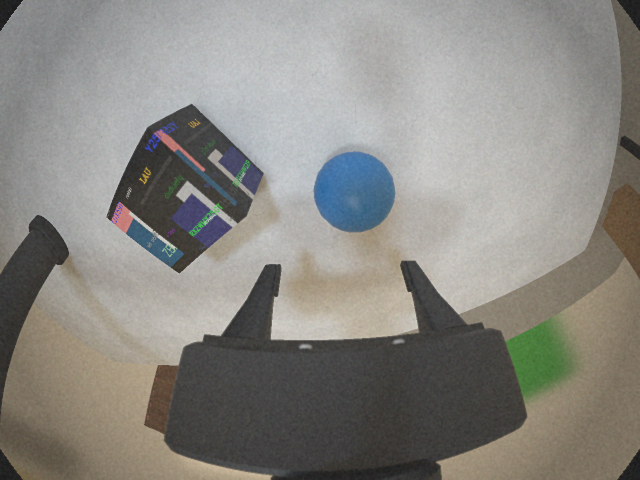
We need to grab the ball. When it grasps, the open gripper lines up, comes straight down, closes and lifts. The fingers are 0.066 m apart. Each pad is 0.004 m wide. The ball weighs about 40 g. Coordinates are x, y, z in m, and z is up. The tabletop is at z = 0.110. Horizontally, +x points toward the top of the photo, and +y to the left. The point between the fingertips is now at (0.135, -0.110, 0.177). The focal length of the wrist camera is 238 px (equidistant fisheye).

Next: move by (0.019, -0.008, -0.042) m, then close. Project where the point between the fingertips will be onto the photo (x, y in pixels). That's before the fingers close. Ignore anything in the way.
(350, 193)

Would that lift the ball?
Yes.

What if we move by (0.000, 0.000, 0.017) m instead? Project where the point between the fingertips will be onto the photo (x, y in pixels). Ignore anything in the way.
(344, 290)

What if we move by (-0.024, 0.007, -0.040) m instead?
(326, 245)

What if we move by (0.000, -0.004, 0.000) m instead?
(349, 265)

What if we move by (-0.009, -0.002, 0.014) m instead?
(346, 295)

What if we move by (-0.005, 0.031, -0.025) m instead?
(288, 240)

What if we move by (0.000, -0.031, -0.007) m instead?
(393, 254)

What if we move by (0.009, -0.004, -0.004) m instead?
(350, 248)

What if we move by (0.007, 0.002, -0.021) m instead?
(336, 229)
